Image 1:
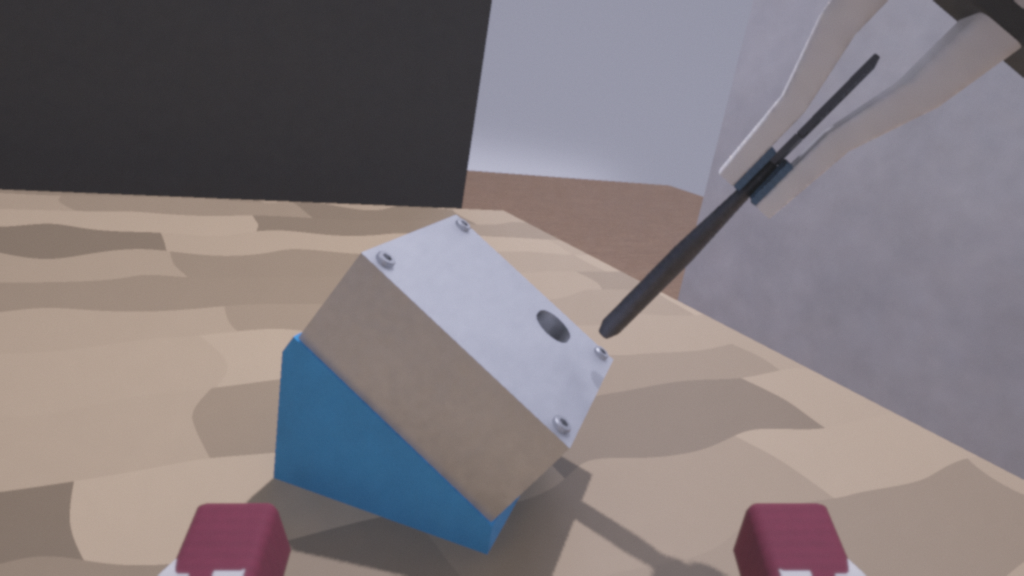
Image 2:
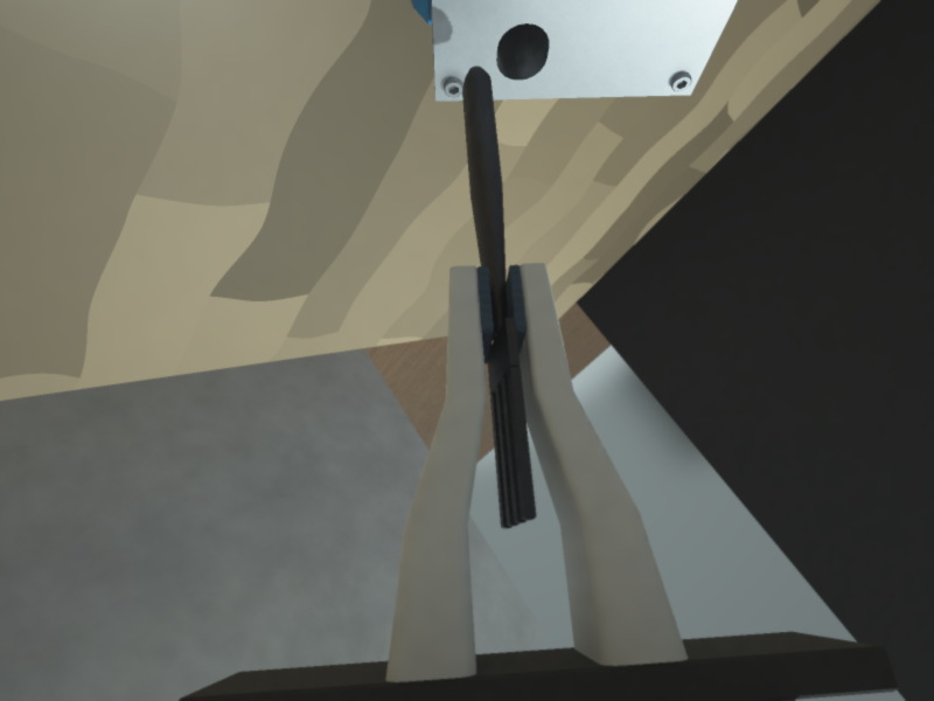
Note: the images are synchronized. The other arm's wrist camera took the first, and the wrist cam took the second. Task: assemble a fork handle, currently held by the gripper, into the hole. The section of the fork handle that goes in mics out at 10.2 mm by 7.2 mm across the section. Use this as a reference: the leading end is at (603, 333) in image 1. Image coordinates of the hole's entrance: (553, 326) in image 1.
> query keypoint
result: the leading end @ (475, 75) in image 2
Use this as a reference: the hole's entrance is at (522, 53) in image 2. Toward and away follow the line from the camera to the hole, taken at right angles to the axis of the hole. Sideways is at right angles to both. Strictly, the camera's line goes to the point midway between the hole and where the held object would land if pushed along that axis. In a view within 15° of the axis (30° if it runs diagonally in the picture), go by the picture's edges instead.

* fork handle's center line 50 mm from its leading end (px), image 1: (708, 228)
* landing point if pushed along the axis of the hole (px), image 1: (581, 356)
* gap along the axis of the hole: 12 mm
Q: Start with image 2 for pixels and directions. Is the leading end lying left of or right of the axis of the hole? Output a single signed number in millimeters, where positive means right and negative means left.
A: -14
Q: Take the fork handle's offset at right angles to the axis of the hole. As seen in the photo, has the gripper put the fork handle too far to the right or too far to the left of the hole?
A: It has put it too far to the left.
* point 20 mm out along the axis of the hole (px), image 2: (530, 105)
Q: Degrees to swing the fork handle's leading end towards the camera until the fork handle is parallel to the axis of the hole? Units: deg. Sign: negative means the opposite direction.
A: 0
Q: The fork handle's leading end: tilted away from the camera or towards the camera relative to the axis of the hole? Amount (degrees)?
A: 0 deg
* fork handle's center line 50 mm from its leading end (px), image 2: (489, 229)
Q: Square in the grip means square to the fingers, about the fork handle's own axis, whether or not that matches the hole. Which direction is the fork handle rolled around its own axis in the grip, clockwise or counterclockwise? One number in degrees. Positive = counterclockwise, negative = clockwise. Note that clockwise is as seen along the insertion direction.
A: -8
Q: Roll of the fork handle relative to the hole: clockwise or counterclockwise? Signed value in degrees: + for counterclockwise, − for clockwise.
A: -8
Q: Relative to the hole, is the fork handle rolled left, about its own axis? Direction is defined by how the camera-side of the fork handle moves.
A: no
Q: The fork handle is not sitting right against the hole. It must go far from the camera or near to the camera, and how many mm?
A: Far from the camera, by 5 mm.
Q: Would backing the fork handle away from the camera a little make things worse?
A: No
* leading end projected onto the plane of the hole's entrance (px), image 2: (472, 45)
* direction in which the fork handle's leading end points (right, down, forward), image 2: [-0.06, -0.92, 0.39]
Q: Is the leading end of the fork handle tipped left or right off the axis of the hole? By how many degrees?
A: 0 deg
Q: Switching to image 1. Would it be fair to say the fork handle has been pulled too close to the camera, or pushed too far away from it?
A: pulled
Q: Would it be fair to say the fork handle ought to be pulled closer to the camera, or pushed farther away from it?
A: pushed
